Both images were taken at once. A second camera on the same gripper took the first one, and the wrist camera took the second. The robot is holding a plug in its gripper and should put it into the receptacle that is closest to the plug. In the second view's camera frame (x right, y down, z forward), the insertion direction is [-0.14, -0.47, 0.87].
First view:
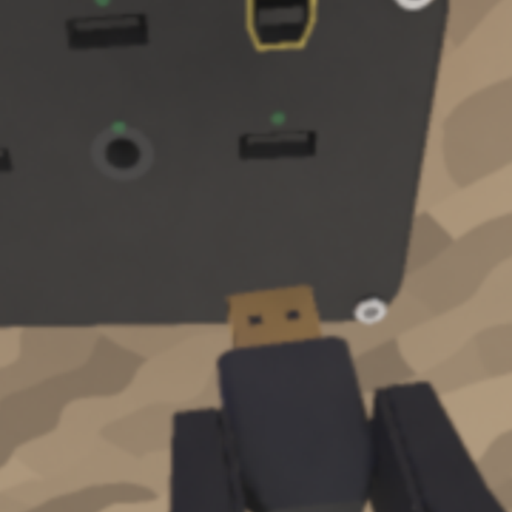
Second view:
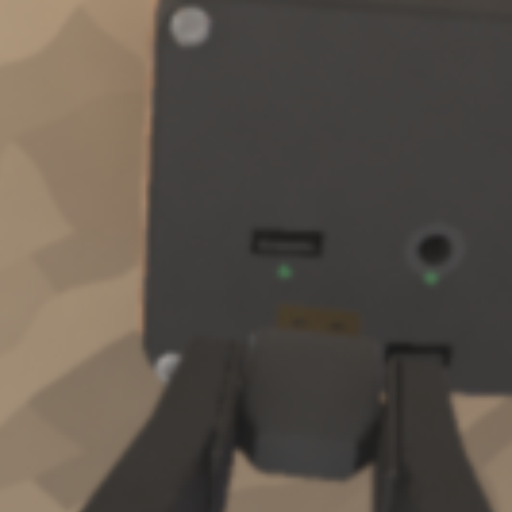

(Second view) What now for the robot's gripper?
Swing the plug's rear end 8° right and 5° farther from the camera, pivoting on its tip. Move the plug 2 mm left and 3 mm farther from the camera. Then slide it straight in.
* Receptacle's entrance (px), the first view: (277, 145)
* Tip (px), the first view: (267, 300)
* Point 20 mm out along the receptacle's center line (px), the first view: (277, 224)
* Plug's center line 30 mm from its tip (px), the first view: (303, 466)
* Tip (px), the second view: (318, 321)
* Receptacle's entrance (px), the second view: (287, 243)
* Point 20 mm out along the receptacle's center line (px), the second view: (299, 297)
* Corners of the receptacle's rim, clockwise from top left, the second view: (252, 228), (325, 232), (322, 257), (250, 254)
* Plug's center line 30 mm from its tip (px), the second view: (308, 424)
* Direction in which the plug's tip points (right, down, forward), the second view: [0.01, -0.42, 0.91]
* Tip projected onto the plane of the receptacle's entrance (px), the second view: (296, 227)
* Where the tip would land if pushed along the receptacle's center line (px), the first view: (269, 162)
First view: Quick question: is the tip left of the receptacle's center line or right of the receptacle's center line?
Left
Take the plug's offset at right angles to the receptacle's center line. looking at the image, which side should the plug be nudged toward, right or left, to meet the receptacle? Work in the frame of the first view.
right
